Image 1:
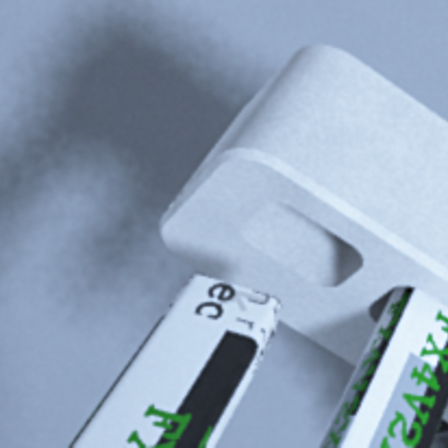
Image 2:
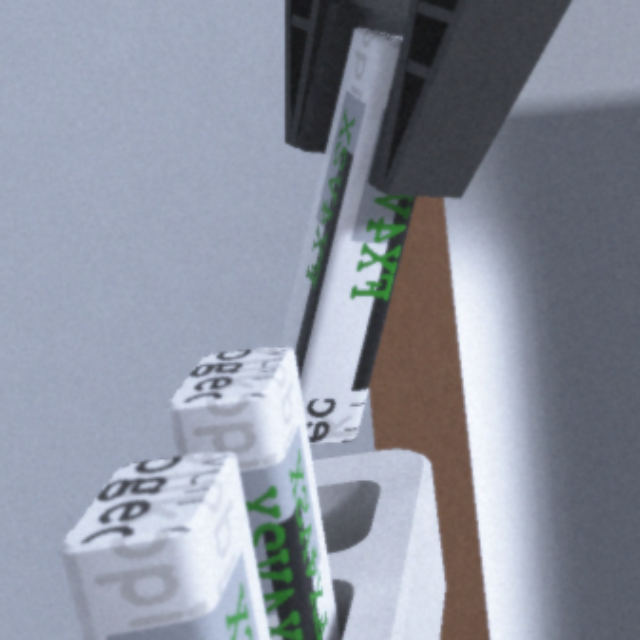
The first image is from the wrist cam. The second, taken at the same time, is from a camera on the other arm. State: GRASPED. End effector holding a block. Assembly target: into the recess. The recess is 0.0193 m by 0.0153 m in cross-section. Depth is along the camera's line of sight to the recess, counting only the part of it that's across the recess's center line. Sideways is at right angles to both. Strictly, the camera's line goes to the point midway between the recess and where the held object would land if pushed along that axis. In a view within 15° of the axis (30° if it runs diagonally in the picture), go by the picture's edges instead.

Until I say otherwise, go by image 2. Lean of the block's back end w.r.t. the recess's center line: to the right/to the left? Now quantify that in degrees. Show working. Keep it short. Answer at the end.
Tip at (310, 424)
30 mm back along its center line: (354, 242)
If it were straight, that would be at (281, 241)
The difference has a component of 72.2 px to the right
At about 7.81 px/mm, that's 72.2 / 7.81 = 9.2 mm
Its back end leans asin(9.2 / 30) = 18° that way, so its tip points to the left
Final answer: right, 18 deg
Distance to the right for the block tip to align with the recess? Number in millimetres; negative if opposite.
-0.6
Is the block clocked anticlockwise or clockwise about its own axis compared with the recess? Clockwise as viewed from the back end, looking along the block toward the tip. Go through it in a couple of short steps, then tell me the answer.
Across its tip, its midline runs from (276, 425) to (342, 422)
Matched to the recess, that would run from (276, 420) to (343, 428)
So it's rolled about 23° anticlockwise
Final answer: anticlockwise
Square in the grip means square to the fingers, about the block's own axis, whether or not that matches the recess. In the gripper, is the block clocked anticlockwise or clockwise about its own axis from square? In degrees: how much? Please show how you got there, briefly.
Across its tip, its midline runs from (276, 425) to (342, 422)
Square in the fingers, that would run from (279, 429) to (339, 418)
So it's rolled about 18° clockwise
Final answer: clockwise, 18 deg
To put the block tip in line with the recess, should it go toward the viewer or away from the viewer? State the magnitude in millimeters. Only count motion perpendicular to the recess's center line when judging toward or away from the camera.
toward, 4.1 mm
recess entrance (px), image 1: (301, 245)
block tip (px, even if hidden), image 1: (231, 309)
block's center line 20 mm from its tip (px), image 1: (165, 414)
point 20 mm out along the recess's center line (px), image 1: (235, 356)
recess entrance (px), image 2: (321, 518)
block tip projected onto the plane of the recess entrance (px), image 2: (323, 504)
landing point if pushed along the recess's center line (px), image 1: (279, 233)
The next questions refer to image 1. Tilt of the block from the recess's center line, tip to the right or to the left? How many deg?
0 deg
